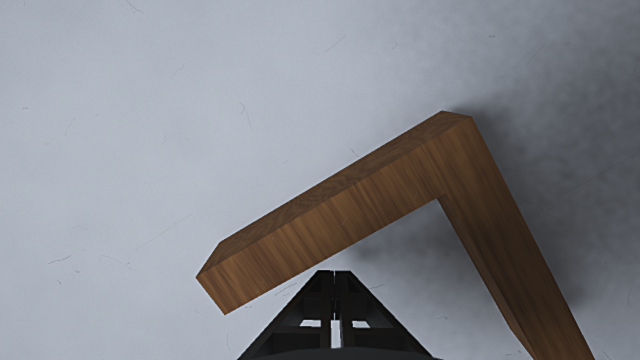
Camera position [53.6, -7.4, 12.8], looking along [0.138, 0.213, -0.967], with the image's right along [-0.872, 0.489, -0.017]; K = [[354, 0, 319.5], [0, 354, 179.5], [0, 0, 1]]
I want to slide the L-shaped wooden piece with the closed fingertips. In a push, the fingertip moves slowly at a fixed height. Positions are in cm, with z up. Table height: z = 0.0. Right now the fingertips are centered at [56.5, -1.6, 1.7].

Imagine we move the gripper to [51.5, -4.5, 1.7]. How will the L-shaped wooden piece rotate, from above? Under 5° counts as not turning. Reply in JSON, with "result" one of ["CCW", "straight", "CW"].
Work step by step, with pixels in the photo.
The push goes from [333, 280] to [429, 138].
In the photo, it goes mostly up.
The center of mass is at [413, 233]. Projected to the push's height, it's at [415, 237].
The push's line passes left of the center of mass.
Pushing up, left of the center of mass, turns it clockwise.
Answer: {"result": "CW"}
